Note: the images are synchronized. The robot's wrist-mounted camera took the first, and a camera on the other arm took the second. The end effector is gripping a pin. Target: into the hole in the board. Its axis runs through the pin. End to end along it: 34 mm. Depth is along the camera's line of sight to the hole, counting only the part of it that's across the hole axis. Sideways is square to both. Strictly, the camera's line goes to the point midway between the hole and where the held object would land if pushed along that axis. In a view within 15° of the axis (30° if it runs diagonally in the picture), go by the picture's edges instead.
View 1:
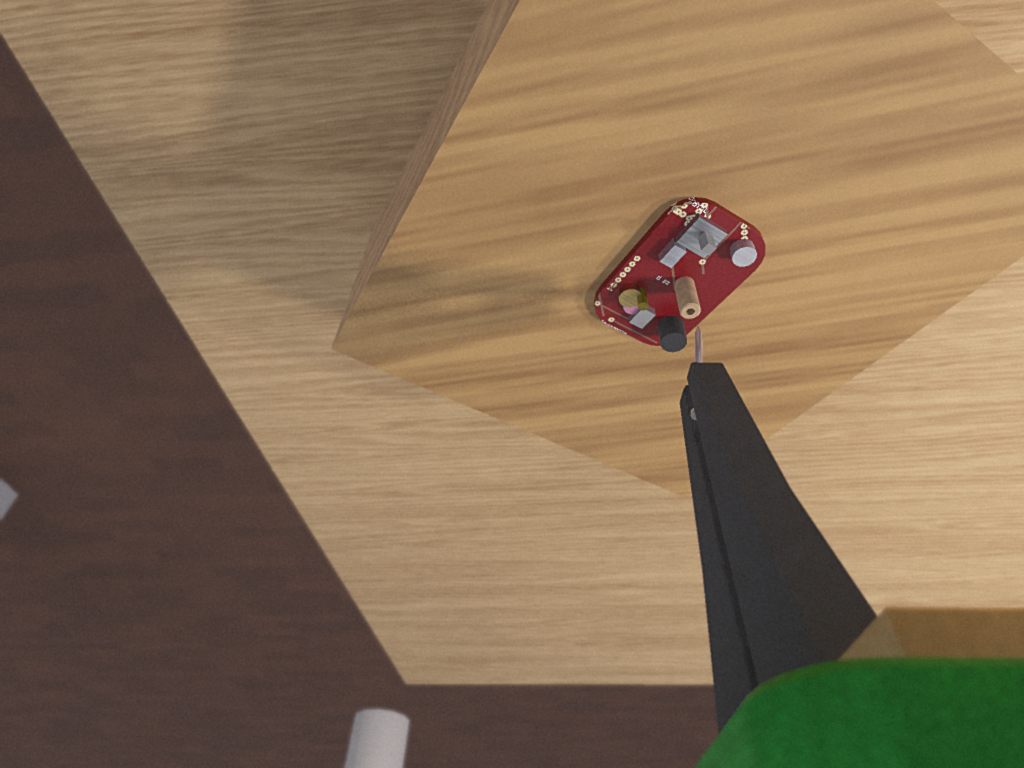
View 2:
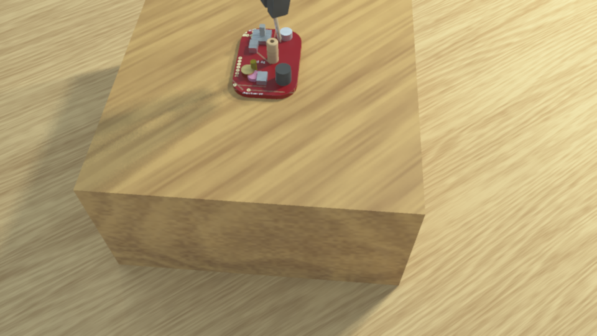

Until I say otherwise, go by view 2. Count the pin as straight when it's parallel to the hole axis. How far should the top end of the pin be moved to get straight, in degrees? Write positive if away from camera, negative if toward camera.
+3°
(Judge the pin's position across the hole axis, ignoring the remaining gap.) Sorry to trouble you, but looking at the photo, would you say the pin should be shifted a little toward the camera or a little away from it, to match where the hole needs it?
away
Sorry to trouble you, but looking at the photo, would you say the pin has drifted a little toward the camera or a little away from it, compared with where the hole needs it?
toward
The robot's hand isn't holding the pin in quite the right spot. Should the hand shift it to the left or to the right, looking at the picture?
It should shift it to the left.
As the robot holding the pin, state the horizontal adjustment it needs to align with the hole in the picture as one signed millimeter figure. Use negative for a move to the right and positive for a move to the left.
+4 mm
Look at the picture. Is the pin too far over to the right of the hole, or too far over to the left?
right
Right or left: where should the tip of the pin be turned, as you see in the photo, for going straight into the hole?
left
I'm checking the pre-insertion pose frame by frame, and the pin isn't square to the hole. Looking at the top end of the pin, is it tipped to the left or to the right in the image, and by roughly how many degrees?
To the left, about 7°
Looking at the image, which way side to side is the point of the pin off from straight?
Right
